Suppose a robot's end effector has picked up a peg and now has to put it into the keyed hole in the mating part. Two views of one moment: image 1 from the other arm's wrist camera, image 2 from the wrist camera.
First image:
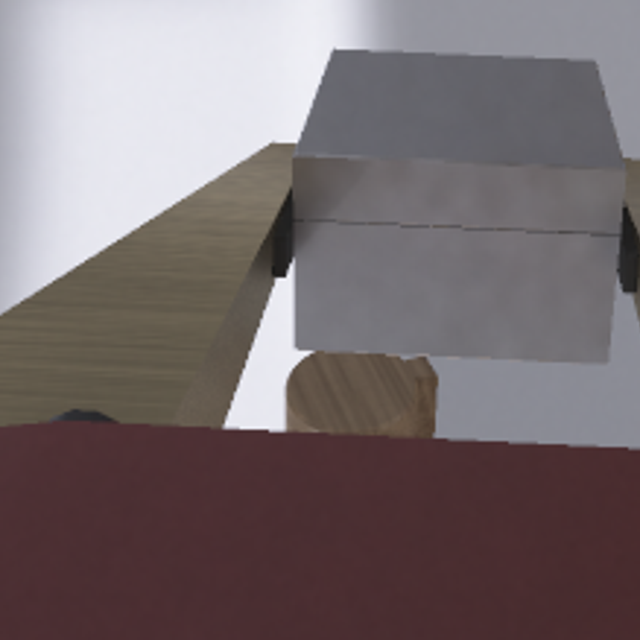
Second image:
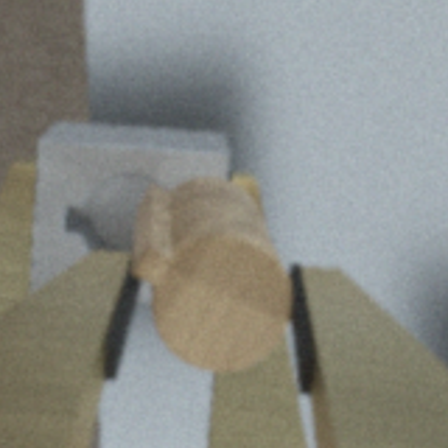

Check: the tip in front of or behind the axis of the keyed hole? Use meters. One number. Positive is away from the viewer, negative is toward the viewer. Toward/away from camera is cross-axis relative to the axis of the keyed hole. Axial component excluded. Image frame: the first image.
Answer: 0.006
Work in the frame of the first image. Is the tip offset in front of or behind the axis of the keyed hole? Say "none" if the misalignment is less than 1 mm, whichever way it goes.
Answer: Behind
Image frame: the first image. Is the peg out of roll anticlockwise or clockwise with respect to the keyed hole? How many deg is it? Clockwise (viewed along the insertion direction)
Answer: 26° clockwise
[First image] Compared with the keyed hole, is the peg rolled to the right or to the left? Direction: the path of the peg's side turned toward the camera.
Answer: Right
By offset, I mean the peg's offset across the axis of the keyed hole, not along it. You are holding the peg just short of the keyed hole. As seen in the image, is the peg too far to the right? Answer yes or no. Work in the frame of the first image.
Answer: No
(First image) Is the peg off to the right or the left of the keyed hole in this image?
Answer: The left
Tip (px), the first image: (351, 383)
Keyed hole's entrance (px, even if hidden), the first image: (454, 281)
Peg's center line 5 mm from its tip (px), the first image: (350, 414)
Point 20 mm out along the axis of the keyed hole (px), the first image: (448, 416)
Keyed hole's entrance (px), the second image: (129, 224)
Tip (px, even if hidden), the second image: (207, 229)
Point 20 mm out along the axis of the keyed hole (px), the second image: (123, 255)
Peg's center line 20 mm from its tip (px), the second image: (214, 265)
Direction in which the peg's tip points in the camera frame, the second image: [-0.07, -0.07, 1.00]
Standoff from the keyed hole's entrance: 0.020 m
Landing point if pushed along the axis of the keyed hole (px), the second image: (203, 202)
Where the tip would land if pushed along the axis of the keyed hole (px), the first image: (353, 252)
